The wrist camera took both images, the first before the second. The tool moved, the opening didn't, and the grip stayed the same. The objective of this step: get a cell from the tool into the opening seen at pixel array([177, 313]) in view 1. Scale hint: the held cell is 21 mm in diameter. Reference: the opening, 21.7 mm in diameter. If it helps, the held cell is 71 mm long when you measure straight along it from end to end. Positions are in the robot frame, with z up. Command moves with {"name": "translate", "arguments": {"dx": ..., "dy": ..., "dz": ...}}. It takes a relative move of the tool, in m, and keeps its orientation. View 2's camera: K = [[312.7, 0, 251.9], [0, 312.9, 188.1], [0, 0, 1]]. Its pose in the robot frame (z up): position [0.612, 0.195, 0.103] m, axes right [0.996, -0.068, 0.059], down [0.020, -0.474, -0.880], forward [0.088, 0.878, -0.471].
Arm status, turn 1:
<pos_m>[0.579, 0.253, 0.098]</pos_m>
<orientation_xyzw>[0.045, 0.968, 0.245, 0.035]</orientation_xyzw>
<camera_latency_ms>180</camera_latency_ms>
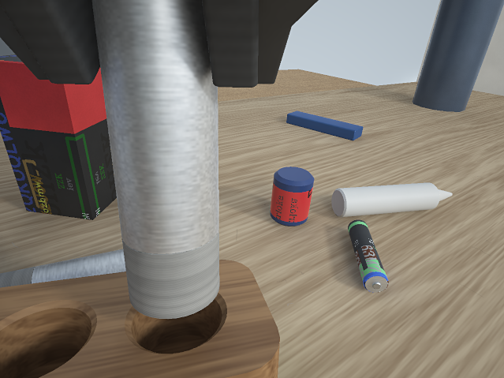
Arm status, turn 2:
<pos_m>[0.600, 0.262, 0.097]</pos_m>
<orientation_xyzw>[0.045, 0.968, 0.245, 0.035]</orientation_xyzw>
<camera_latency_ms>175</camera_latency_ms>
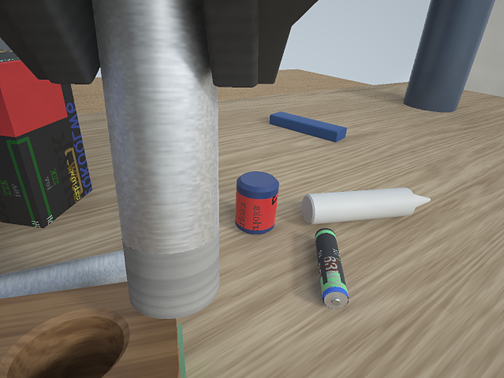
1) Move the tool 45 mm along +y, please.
{"name": "translate", "arguments": {"dx": 0.000, "dy": 0.045, "dz": 0.000}}
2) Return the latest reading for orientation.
[0.045, 0.968, 0.245, 0.035]
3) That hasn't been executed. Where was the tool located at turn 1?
[0.579, 0.253, 0.098]
